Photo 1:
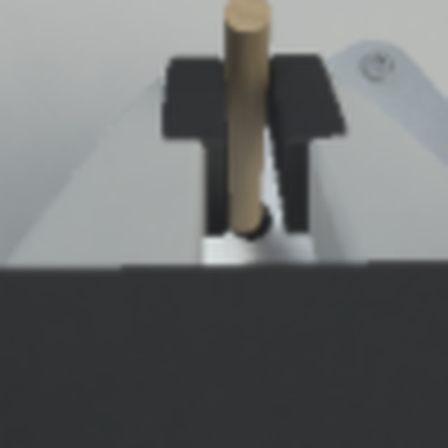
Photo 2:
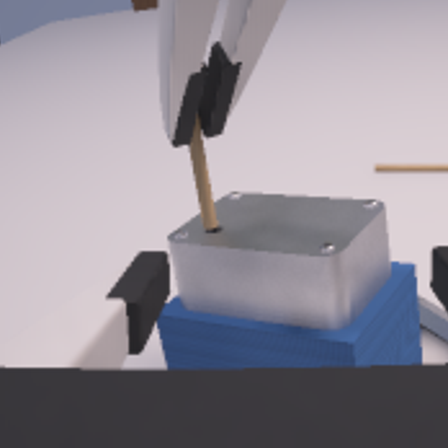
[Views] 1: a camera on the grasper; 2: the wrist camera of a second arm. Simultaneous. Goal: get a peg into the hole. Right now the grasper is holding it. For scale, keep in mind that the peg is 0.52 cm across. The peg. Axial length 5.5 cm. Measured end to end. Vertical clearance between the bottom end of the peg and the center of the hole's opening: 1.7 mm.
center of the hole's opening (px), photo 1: (249, 219)
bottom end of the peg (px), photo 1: (242, 214)
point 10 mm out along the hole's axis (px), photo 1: (251, 190)
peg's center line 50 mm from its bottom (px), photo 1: (247, 35)
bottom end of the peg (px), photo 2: (210, 226)
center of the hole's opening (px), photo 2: (213, 229)
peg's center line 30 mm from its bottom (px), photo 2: (196, 145)
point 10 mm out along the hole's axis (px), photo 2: (209, 203)
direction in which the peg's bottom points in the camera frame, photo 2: [0.13, 0.92, 0.37]
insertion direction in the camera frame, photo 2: [0.13, 0.92, 0.37]
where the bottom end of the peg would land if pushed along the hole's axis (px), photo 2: (211, 230)
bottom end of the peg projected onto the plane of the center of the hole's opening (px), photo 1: (242, 219)

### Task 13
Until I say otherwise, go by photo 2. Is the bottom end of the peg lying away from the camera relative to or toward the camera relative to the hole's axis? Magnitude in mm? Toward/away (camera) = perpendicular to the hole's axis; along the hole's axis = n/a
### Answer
toward, 0.4 mm
